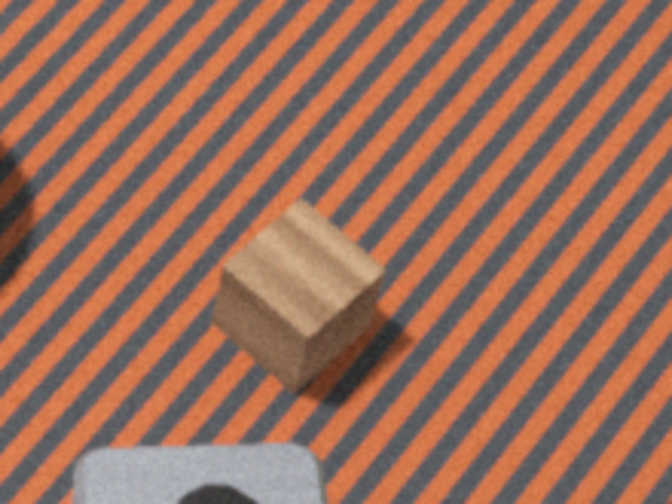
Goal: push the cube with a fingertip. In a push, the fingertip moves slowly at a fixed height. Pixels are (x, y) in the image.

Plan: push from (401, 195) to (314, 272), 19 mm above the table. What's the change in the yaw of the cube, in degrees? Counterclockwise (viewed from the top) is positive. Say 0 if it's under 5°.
0
